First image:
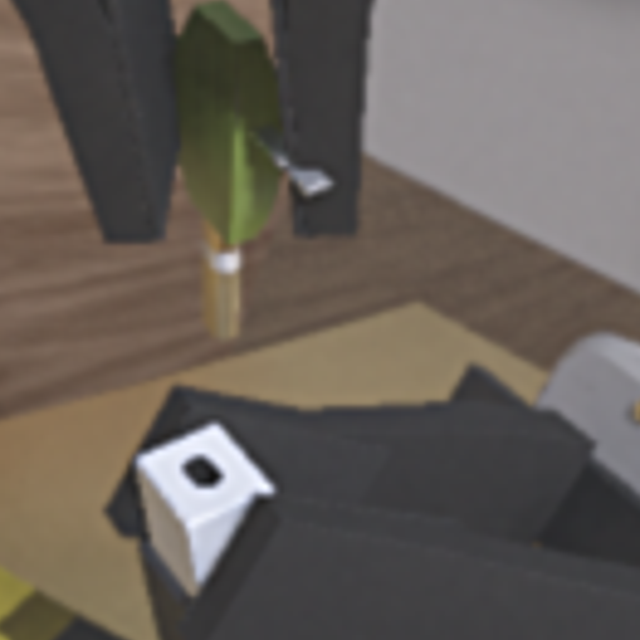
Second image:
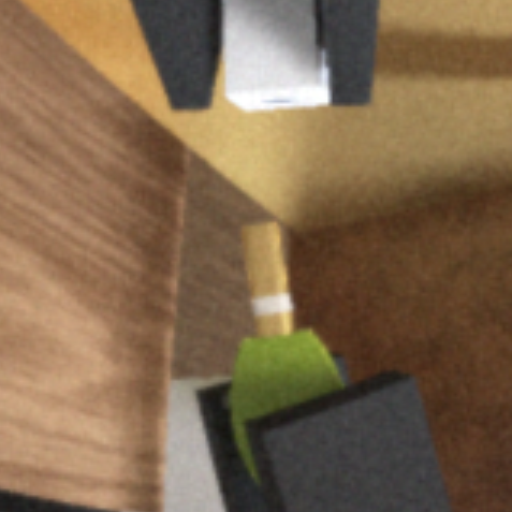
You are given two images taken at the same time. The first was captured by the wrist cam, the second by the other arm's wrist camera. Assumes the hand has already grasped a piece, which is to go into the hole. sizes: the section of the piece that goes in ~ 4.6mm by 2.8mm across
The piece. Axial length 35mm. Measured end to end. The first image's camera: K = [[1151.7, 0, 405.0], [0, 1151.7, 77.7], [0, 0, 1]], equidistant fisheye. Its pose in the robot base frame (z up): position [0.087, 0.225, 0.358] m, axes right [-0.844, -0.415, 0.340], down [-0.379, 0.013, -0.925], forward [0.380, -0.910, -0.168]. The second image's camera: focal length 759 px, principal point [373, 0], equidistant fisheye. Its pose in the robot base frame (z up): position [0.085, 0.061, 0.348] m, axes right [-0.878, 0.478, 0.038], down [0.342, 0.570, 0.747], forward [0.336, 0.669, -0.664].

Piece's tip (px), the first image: [219, 325]
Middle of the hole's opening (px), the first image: [202, 471]
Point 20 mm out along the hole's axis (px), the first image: [182, 327]
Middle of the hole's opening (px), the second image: [279, 100]
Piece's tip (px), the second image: [258, 224]
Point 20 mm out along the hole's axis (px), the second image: [288, 253]
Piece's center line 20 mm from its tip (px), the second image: [285, 384]
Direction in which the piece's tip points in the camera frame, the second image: [-0.17, -0.93, 0.34]
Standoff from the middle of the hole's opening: 16.2 mm
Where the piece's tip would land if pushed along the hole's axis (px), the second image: [251, 95]
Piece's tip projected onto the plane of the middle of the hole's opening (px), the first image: [231, 439]
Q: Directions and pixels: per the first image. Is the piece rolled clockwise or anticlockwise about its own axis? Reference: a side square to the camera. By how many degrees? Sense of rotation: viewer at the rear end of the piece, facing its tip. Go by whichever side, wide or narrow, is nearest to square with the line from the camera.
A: Can't tell exactly from this view: probably between 9.0° anticlockwise and 47.0° anticlockwise. A closer look or another angle would help.
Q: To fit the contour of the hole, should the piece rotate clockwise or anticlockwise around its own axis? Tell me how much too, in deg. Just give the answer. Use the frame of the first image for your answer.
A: Anticlockwise, 2.1°
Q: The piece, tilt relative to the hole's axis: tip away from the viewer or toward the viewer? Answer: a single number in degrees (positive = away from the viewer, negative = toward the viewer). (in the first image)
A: 3.9
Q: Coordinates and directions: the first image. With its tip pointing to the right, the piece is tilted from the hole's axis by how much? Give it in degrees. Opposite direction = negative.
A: -4.9
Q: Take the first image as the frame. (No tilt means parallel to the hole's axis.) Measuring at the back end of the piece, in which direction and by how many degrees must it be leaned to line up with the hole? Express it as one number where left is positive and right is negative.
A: +4.9°
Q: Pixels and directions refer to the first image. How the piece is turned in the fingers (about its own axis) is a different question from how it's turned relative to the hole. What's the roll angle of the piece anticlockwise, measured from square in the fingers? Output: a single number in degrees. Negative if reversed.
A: 32.3
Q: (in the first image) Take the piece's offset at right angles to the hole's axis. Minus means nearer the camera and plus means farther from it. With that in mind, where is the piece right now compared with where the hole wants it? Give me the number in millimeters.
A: +4.5 mm
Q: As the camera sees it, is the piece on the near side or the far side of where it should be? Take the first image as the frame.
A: the far side
